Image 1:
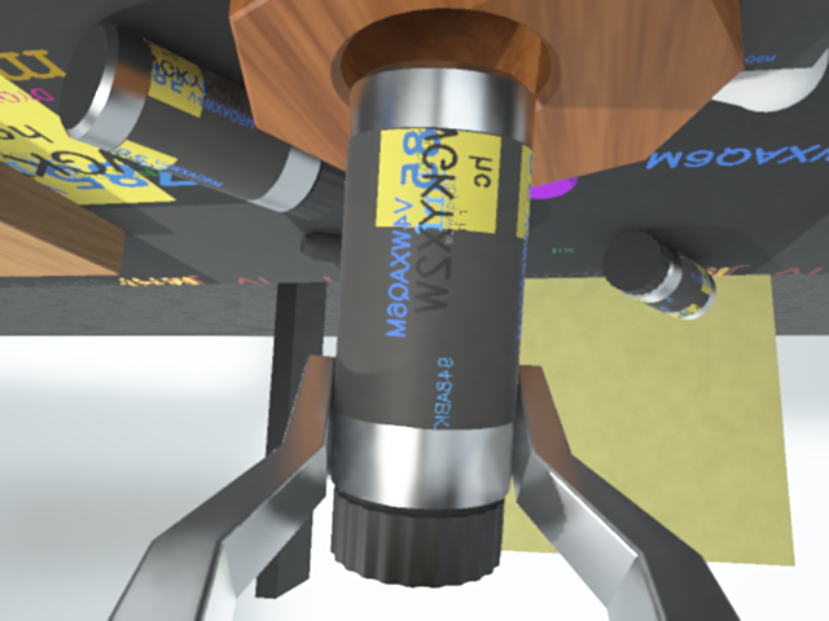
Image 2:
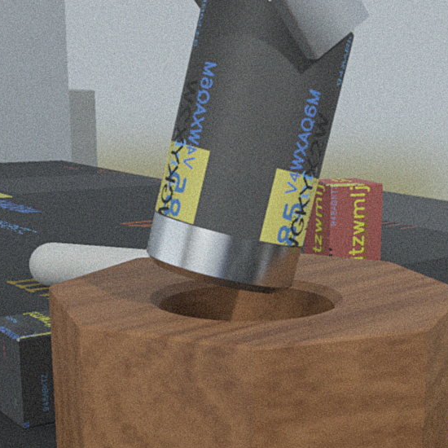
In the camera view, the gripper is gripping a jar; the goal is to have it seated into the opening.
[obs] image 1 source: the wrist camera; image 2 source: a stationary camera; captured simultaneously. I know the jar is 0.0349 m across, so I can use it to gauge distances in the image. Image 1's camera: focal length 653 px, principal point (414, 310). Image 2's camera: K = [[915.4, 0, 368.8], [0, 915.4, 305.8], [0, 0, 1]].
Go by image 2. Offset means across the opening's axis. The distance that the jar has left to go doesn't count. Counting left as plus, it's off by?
7 mm

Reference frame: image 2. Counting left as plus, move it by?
-7 mm

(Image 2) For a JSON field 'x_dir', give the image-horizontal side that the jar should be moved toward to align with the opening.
right

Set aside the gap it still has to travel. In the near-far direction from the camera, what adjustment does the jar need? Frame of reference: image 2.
Move it farther from the camera.

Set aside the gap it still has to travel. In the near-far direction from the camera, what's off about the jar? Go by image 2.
It's too near the camera.

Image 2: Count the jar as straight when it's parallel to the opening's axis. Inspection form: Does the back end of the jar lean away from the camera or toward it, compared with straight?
The back end leans 4° away from the camera.

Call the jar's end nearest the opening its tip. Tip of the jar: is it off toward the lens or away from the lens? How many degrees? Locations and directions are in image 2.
Toward the lens, 4°

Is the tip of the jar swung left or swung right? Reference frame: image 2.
It's swung left.
